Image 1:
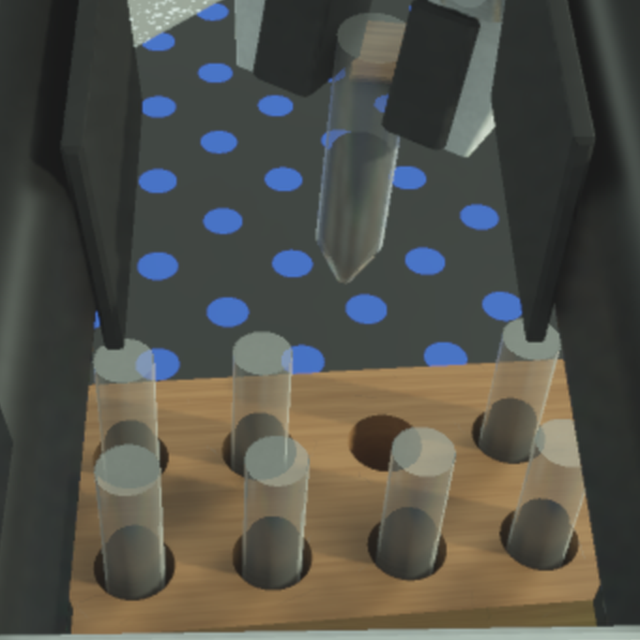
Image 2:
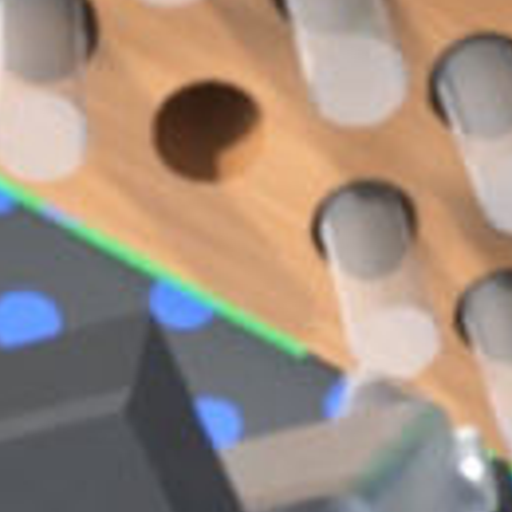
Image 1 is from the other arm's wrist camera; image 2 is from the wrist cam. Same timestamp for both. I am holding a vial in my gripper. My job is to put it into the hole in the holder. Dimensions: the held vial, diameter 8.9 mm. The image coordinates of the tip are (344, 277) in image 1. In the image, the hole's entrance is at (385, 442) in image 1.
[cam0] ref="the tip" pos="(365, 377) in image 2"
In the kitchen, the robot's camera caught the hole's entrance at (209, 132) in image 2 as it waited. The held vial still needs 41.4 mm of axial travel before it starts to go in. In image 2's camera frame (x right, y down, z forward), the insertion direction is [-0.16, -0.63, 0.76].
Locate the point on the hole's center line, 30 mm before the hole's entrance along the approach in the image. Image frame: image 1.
(403, 311)
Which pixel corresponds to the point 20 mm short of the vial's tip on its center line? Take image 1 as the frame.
(358, 172)
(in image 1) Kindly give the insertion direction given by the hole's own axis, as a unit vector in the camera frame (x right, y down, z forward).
[-0.04, 0.71, 0.70]
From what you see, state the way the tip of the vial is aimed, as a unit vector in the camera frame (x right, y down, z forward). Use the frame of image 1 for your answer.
[-0.05, 0.63, 0.77]
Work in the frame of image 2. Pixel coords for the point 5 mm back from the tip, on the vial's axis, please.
(376, 405)
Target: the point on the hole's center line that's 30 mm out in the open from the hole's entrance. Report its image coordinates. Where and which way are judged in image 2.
(233, 288)
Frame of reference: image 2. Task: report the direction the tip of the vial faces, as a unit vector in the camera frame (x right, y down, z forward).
[-0.22, -0.55, 0.80]
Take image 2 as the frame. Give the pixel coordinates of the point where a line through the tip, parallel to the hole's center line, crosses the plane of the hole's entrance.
(311, 151)
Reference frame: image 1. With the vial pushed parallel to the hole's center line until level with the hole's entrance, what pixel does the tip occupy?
(326, 466)
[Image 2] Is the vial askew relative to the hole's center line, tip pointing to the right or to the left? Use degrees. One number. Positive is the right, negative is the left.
-4
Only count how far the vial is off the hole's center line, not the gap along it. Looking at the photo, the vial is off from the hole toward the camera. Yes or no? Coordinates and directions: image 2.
No
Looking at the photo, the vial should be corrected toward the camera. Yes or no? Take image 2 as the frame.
Yes
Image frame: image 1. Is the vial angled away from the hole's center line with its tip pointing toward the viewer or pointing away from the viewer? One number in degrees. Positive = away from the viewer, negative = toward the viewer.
6
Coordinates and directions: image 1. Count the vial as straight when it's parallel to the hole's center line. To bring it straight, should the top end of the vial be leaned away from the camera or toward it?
Lean it 6 degrees away from the camera.
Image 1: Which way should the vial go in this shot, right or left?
It should go right.
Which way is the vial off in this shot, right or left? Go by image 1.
It's off to the left.
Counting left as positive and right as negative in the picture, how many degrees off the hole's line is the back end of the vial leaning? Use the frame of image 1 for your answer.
-2°
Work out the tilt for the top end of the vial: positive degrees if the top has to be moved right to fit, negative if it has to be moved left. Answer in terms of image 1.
-2°
